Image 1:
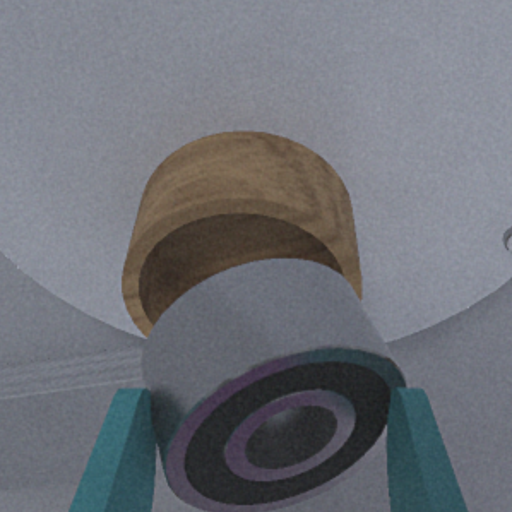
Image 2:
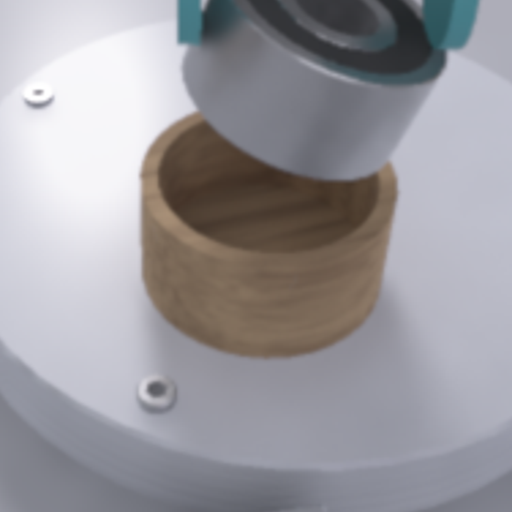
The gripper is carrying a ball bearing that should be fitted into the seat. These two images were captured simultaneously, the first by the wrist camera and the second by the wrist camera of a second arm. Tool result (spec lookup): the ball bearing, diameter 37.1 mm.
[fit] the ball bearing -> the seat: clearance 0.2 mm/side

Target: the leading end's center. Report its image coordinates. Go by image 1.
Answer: [255, 346]

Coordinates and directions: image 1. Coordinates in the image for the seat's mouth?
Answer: [242, 295]

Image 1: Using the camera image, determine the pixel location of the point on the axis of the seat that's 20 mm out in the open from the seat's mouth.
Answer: [237, 383]

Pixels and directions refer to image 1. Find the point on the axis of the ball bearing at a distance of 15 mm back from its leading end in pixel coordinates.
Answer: [284, 420]

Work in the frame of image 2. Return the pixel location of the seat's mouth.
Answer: [268, 175]

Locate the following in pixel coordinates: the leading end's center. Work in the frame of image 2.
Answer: [289, 99]

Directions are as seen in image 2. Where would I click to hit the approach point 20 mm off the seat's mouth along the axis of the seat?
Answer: [276, 77]

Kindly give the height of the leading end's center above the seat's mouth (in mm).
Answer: 14 mm

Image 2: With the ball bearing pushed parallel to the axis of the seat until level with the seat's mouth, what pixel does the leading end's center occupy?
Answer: [283, 167]

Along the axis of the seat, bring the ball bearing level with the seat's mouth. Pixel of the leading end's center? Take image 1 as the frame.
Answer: [257, 286]

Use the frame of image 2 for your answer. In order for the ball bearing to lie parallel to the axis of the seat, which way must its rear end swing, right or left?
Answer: Left

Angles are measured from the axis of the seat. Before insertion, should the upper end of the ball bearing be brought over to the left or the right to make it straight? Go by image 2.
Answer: left

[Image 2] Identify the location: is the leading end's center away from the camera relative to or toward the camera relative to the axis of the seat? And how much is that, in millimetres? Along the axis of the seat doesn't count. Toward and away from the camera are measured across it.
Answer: Away, 3 mm

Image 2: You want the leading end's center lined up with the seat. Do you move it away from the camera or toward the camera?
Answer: Toward
